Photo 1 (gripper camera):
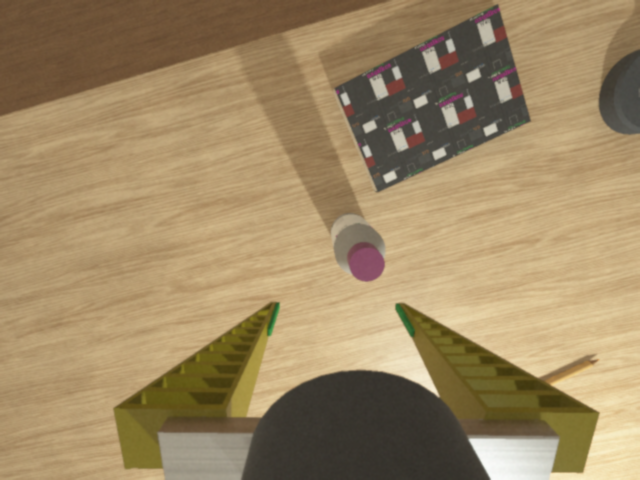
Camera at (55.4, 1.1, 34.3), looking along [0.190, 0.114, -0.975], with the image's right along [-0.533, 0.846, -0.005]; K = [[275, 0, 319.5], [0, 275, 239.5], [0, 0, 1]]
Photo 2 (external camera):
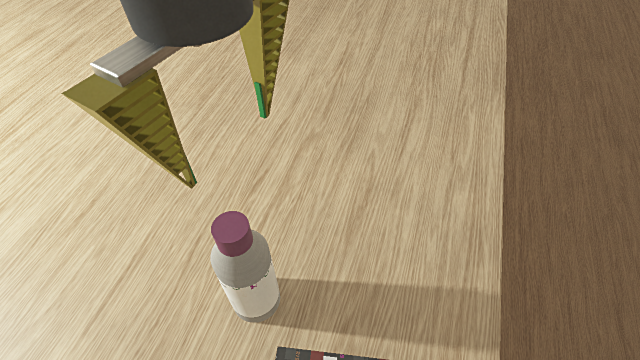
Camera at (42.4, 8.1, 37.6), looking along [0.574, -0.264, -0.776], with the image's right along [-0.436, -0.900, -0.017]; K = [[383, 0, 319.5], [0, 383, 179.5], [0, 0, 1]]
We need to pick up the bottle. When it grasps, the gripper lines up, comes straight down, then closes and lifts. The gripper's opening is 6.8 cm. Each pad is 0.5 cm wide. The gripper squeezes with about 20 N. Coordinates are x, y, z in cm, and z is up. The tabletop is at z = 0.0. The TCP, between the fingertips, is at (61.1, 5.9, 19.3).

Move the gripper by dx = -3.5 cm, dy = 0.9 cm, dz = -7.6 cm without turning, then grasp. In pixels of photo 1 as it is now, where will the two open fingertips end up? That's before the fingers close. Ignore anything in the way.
(323, 236) and (404, 237)

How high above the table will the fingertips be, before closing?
11.6 cm

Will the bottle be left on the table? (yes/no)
yes
